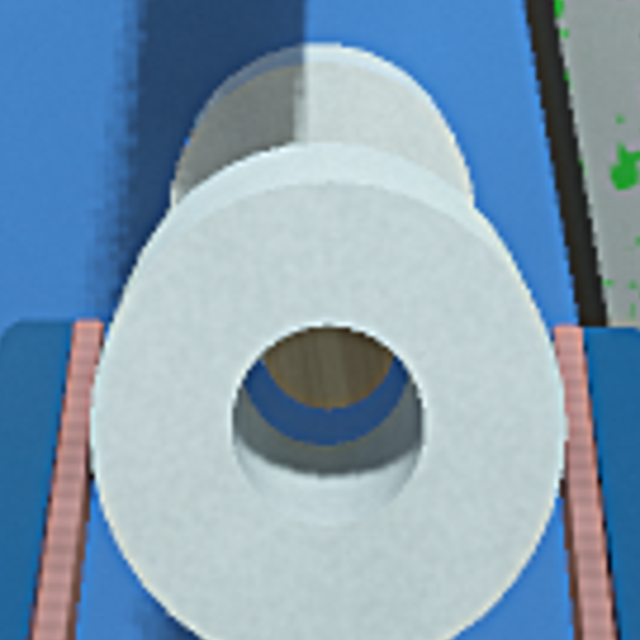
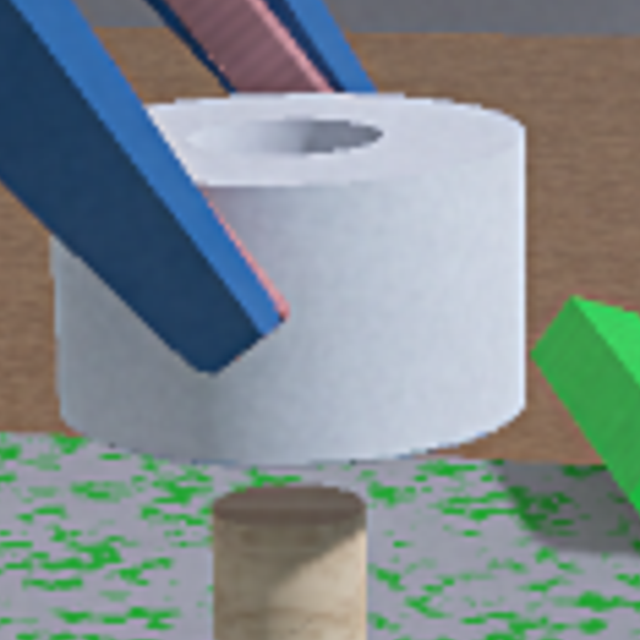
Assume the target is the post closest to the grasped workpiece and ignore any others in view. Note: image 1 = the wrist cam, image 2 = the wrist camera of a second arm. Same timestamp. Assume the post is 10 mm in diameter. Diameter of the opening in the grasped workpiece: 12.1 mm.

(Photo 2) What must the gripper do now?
It's lined up and straight, so push it straight on.
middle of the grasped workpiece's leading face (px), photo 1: [325, 356]
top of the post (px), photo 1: [328, 338]
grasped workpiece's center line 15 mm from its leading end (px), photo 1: [327, 415]
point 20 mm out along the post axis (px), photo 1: [332, 413]
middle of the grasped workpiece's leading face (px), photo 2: [292, 403]
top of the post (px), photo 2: [288, 505]
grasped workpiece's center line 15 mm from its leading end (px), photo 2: [286, 172]
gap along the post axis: 7 mm
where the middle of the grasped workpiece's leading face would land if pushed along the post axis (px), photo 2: [294, 504]
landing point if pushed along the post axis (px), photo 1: [324, 334]
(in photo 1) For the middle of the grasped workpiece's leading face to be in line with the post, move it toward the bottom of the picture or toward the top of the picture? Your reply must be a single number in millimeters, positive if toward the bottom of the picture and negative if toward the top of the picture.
0
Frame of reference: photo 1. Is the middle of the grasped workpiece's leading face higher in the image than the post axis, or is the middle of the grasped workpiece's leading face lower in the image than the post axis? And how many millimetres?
0 mm
